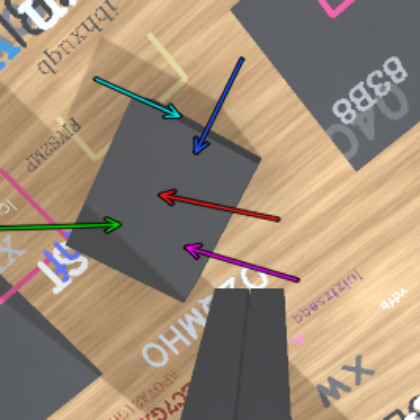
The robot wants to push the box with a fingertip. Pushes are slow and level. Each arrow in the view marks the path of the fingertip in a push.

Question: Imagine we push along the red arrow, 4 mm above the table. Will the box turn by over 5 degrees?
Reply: No

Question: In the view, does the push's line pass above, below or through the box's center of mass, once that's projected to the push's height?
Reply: Through it

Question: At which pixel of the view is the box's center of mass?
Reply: (169, 199)
